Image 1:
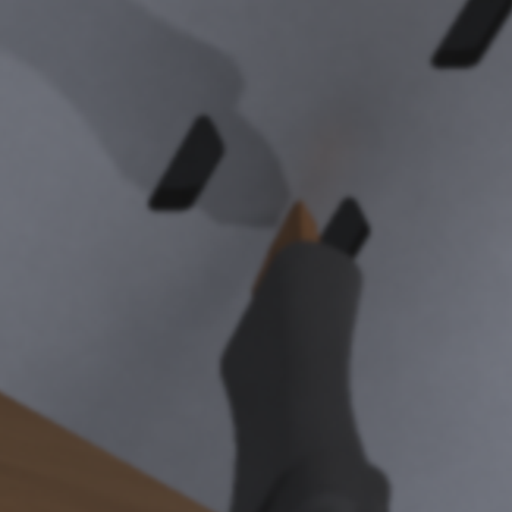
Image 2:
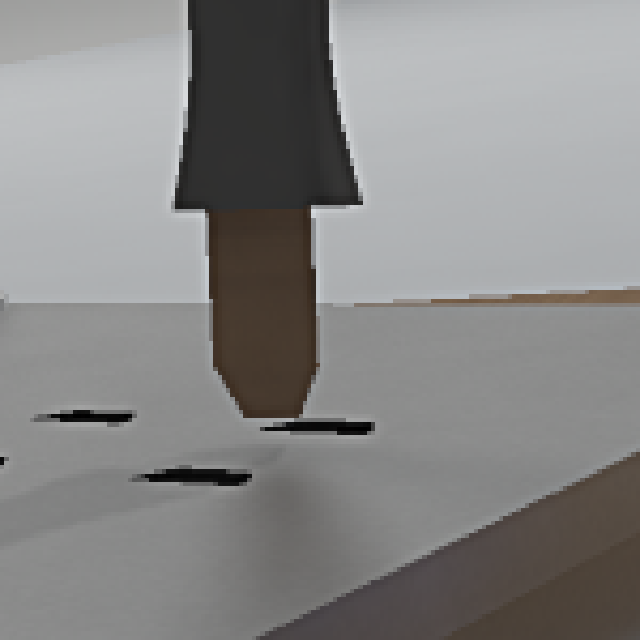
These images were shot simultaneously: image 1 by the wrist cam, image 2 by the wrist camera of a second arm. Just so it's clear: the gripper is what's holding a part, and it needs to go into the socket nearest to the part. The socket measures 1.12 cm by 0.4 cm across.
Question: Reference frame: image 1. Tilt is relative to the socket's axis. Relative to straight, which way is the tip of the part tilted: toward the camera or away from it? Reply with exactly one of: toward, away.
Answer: toward
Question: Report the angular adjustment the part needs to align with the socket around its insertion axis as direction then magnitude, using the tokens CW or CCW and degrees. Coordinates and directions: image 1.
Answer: CW 3
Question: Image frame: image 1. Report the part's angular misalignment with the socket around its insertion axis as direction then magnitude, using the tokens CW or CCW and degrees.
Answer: CCW 3
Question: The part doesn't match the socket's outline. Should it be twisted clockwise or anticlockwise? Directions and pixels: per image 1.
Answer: clockwise
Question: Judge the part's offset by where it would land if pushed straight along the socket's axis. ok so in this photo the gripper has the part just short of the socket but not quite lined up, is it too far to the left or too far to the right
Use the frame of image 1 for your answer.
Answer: too far to the left
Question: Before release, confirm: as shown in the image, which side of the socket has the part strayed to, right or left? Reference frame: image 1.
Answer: Left
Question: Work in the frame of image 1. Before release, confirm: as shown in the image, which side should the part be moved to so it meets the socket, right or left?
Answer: Right
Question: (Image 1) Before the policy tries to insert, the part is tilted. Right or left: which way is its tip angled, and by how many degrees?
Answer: Left, 7 degrees
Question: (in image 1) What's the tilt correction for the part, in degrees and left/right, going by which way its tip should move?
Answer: 7° right
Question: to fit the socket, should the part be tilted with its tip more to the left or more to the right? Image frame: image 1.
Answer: right
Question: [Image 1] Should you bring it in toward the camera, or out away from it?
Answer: Out away from it
